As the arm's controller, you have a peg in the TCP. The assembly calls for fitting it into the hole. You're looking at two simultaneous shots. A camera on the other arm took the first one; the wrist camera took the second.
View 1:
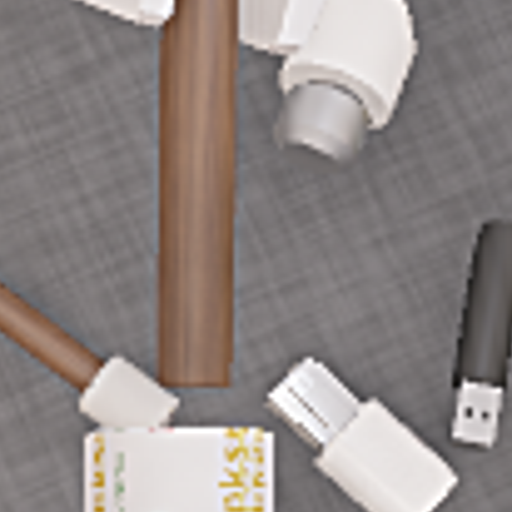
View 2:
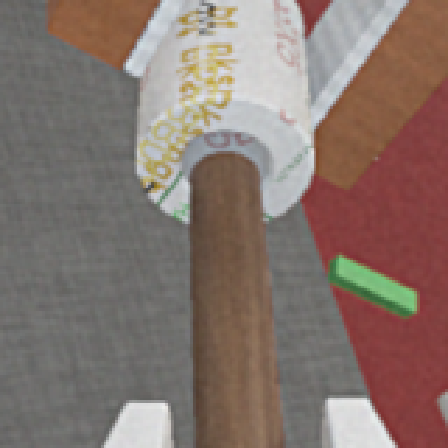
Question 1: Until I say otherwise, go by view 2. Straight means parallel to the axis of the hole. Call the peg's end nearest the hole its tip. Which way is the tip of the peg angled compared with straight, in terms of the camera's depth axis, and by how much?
Away from the camera, 4°

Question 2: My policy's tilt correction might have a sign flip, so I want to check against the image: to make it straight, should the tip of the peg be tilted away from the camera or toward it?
The tip should be tilted toward the camera.

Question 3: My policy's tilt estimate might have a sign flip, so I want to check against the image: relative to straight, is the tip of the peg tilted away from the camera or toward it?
The tip is tilted away from the camera.

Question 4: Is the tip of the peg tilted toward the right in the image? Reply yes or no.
no

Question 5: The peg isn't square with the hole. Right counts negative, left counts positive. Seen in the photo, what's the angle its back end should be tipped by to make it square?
2°

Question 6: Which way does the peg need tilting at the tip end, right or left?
Right

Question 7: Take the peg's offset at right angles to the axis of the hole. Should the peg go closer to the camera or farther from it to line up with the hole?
Farther
